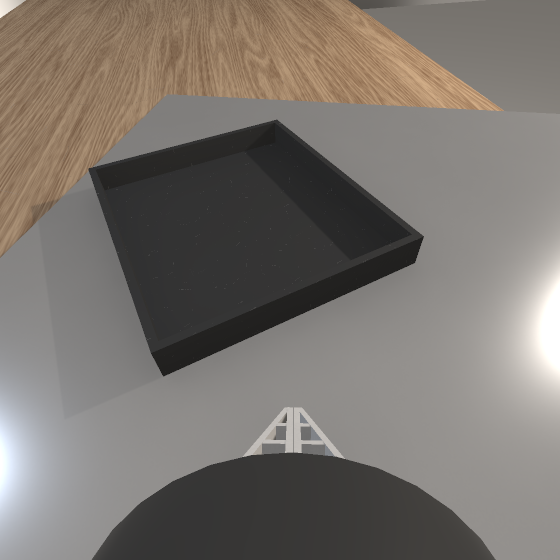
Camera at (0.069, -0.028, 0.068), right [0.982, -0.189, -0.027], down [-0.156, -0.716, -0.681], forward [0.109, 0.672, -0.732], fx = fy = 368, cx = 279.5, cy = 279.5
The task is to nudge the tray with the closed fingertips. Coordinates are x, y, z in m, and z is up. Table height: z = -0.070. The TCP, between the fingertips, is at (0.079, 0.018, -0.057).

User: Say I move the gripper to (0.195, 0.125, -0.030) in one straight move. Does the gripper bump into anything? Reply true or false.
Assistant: false
